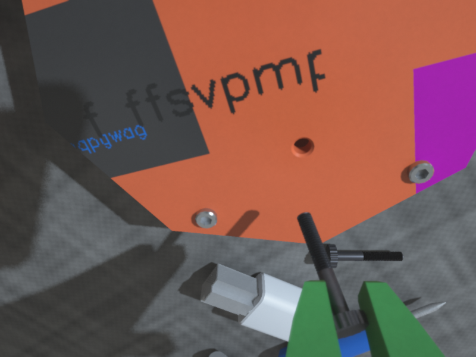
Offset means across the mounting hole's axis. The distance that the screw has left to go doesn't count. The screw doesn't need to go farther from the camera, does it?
No, it doesn't.

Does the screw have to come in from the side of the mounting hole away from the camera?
Yes

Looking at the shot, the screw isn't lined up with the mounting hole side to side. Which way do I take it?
Right

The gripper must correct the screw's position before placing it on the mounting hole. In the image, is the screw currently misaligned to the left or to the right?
To the left

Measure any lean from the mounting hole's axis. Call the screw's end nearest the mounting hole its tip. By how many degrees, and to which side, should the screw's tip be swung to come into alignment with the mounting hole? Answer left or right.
6.8 degrees, right

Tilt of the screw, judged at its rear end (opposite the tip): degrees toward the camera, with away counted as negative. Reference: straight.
-20.5°

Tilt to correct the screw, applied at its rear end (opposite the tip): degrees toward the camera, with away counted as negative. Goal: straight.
20.5°
